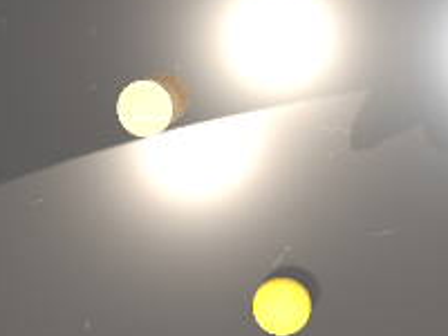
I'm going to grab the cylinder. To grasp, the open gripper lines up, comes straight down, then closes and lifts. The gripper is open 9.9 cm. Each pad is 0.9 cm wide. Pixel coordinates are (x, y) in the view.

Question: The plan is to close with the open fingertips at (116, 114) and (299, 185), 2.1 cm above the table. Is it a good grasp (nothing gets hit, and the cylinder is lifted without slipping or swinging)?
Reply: No
